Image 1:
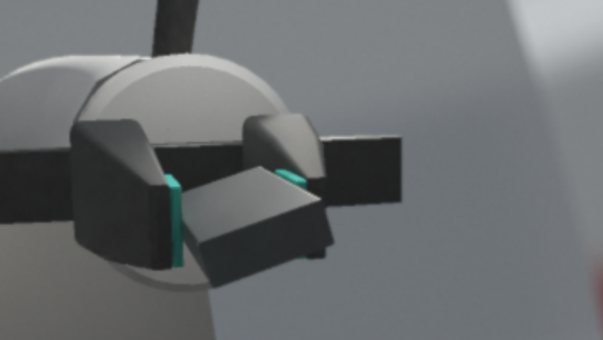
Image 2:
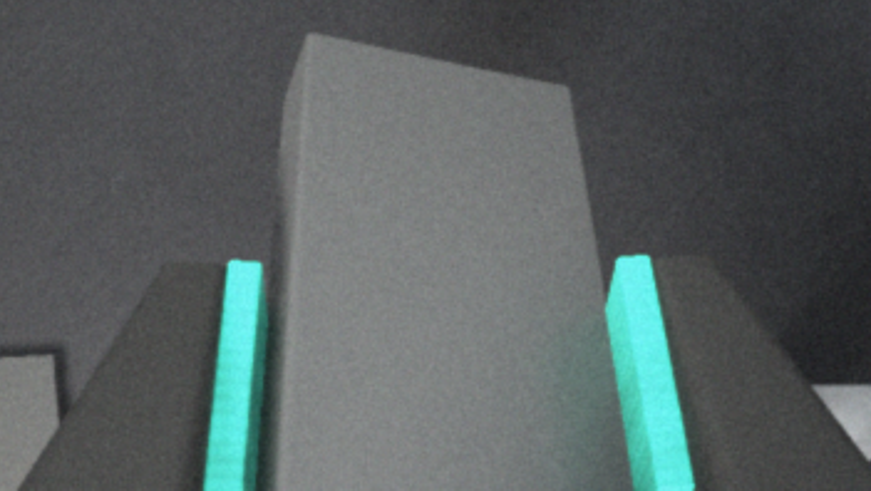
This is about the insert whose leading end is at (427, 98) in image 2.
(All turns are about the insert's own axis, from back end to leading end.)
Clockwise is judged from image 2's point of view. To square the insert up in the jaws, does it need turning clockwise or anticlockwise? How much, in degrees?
anticlockwise, 16 deg

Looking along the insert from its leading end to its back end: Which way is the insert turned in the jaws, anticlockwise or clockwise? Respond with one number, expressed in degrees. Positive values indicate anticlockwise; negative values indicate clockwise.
16

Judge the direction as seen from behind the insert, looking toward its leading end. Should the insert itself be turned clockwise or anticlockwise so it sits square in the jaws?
anticlockwise
